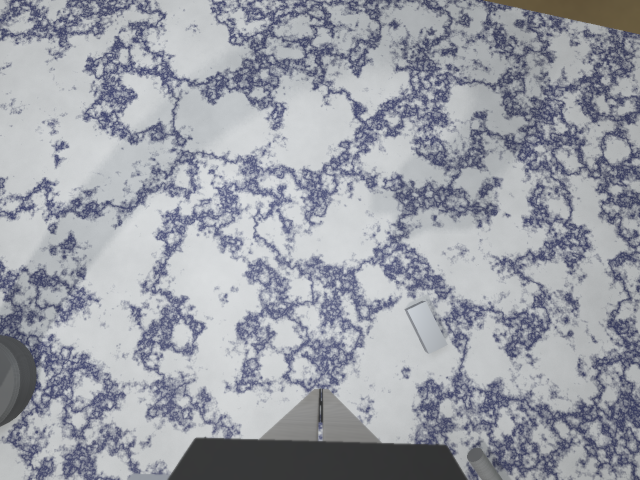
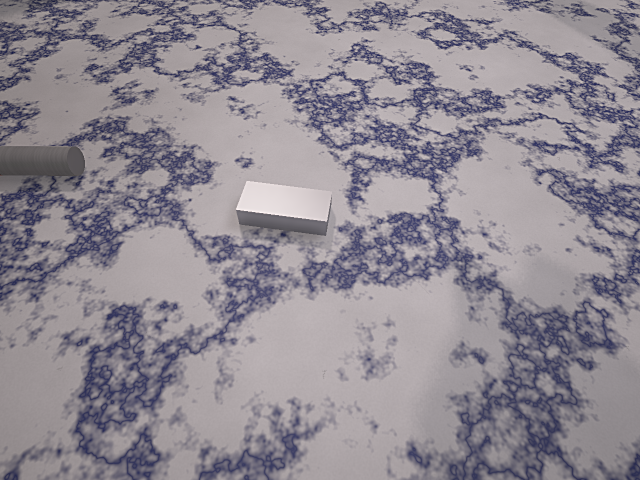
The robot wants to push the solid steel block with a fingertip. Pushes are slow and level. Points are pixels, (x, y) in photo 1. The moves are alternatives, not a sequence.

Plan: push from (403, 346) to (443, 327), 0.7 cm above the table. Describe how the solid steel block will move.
It slides, and turns counterclockwise by about 60° (seen from above).

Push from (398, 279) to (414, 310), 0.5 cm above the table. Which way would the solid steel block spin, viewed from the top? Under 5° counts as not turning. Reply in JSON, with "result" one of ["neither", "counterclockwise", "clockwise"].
{"result": "neither"}

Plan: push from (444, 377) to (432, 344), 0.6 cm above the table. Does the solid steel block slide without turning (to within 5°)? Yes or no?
Yes
